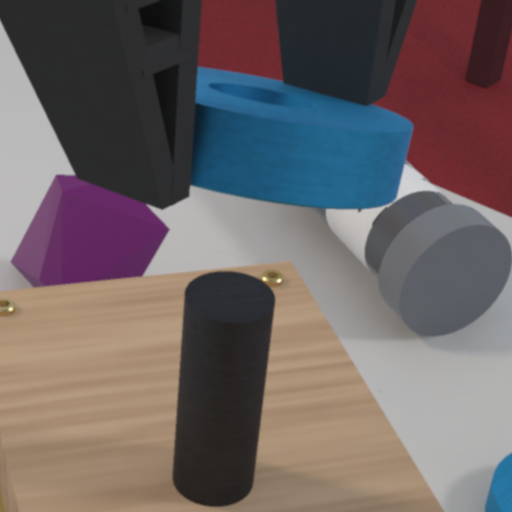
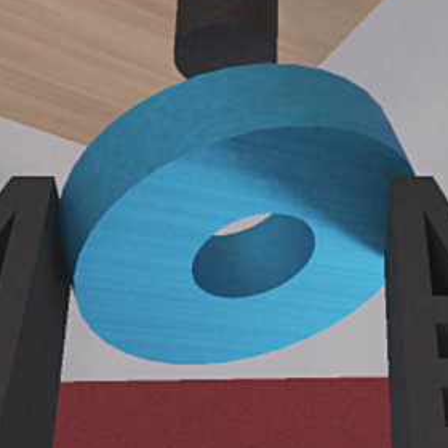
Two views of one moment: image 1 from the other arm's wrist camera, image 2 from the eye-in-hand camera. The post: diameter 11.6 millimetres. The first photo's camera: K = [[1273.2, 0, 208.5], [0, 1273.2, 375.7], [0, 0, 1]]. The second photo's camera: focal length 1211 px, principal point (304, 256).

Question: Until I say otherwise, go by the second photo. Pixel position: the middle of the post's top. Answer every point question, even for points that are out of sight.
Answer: (225, 59)

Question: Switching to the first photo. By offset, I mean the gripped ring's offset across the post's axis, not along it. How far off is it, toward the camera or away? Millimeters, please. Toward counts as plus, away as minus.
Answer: -0.9 mm

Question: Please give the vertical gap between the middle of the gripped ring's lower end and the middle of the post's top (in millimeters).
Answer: 17.9 mm

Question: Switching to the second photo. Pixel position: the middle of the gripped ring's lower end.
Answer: (230, 194)

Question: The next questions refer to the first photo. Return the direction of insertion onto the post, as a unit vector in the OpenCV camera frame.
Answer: [-0.07, 0.79, 0.61]

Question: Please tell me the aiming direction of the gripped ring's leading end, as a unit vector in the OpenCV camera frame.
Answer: [-0.18, 0.92, 0.34]

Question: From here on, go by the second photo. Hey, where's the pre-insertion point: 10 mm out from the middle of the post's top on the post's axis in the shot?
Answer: (222, 131)

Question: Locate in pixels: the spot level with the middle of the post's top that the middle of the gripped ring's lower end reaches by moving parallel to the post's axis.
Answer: (235, 59)

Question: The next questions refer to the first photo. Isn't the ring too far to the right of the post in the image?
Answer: Yes

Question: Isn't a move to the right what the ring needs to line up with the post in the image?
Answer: No

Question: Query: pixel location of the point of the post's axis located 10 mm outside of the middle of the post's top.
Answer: (236, 228)

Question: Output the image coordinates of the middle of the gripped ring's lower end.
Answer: (248, 167)

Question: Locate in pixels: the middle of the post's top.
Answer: (230, 296)

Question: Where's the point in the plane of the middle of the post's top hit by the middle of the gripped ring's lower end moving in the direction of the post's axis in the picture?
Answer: (235, 292)

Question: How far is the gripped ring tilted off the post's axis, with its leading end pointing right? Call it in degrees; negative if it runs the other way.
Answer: -5.4

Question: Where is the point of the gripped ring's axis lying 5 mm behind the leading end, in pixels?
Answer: (256, 126)

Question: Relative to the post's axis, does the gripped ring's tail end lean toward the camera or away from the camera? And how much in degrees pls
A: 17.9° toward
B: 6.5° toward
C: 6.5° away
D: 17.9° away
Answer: D

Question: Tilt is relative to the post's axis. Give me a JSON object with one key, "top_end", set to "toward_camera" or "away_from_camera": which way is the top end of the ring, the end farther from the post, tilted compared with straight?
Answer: {"top_end": "away_from_camera"}

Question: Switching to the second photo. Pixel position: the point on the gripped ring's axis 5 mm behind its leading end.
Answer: (244, 230)

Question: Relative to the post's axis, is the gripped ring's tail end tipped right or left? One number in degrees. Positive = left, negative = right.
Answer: -17.0

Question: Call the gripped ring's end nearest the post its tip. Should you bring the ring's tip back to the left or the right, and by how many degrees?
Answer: The right, 17.0°

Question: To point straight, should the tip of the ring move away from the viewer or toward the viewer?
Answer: toward
